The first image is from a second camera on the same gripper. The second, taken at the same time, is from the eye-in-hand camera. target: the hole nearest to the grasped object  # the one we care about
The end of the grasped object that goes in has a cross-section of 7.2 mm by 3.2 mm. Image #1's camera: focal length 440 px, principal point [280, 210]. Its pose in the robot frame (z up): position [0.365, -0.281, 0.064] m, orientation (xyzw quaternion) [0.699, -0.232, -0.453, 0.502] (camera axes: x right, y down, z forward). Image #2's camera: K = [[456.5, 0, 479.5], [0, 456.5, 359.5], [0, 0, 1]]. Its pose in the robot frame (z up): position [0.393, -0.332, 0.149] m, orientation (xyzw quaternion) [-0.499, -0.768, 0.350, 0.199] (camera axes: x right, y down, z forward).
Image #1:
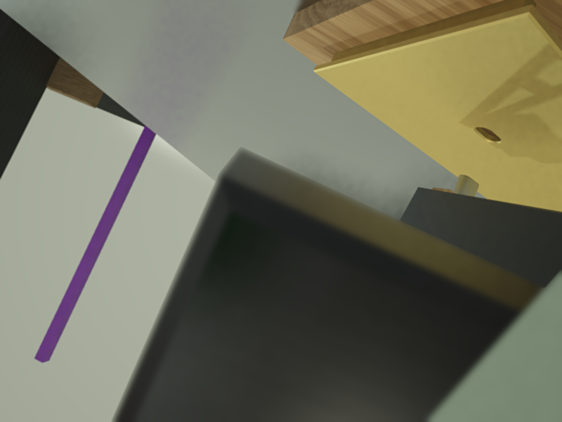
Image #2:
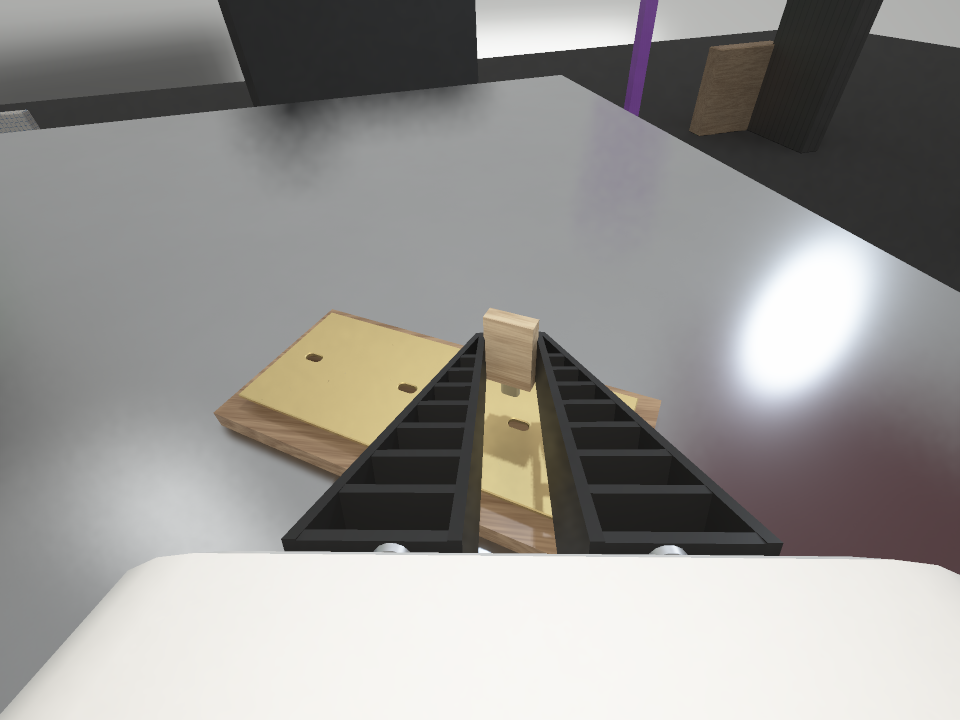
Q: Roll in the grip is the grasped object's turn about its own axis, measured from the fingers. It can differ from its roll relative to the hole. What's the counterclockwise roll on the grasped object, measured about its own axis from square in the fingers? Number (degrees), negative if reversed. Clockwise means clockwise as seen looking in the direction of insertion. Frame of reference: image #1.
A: -23

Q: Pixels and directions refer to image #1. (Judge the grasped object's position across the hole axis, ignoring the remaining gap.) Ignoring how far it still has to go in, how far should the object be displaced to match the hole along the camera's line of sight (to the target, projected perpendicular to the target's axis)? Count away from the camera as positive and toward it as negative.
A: -7.0 mm

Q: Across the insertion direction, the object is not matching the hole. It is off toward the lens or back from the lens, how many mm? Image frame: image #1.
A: Back from the lens, 7.0 mm.

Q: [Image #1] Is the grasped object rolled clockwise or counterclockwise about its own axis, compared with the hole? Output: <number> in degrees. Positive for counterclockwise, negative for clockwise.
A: 0

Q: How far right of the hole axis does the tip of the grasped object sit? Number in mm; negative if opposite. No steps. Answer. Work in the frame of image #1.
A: -0.2
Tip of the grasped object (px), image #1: [469, 179]
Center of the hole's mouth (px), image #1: [488, 135]
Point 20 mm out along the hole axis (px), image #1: [459, 206]
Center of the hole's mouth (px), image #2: [518, 424]
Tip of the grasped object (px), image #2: [510, 392]
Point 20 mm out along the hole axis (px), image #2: [519, 387]
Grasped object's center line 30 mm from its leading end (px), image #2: [510, 329]
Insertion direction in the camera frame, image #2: [0.04, 0.74, 0.68]
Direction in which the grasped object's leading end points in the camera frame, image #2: [0.04, 0.73, 0.68]
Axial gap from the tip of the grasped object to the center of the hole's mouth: 10.6 mm
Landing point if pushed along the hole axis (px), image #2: [510, 411]
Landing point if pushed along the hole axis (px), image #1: [483, 144]

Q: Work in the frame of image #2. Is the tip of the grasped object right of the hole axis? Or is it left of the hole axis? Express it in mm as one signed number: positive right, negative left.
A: -3.2

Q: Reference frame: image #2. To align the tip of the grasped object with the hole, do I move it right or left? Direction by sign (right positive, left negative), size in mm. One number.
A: 3.2

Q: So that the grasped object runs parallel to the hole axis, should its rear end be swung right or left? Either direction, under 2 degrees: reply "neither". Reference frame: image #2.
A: neither
